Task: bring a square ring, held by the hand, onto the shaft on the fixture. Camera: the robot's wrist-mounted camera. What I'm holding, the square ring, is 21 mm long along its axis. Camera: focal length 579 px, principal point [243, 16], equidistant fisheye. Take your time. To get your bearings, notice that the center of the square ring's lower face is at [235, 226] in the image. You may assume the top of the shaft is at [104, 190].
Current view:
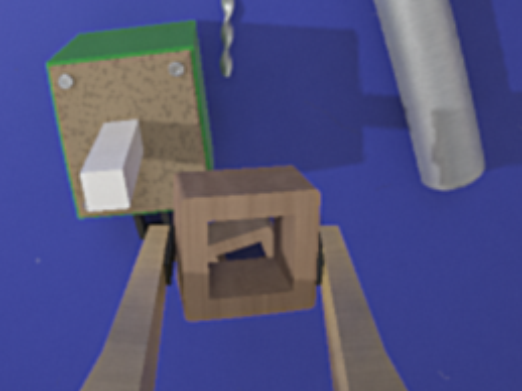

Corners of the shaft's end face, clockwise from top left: [80, 173], [121, 169], [129, 207], [88, 211]
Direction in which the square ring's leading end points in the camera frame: [-0.20, -0.04, 0.98]
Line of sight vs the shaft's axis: 28 degrees
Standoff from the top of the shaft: 4.1 mm
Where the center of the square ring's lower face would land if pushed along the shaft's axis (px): [234, 219]
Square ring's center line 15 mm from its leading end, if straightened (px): [238, 254]
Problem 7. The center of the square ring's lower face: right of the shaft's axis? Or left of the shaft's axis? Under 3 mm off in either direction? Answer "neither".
Right
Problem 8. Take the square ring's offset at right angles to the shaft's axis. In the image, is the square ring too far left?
No
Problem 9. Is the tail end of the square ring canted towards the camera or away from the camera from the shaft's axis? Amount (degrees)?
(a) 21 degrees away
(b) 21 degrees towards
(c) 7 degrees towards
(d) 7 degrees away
c
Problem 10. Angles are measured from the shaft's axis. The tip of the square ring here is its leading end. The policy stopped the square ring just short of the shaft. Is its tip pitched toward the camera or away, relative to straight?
Its tip is pitched away from the camera.
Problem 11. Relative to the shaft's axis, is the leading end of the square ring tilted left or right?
Left
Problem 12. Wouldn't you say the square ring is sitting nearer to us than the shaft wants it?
No
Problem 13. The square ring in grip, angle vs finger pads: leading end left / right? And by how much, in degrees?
12 degrees left
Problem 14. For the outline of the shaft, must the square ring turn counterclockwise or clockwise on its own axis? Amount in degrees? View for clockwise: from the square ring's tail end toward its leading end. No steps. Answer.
7 degrees counterclockwise
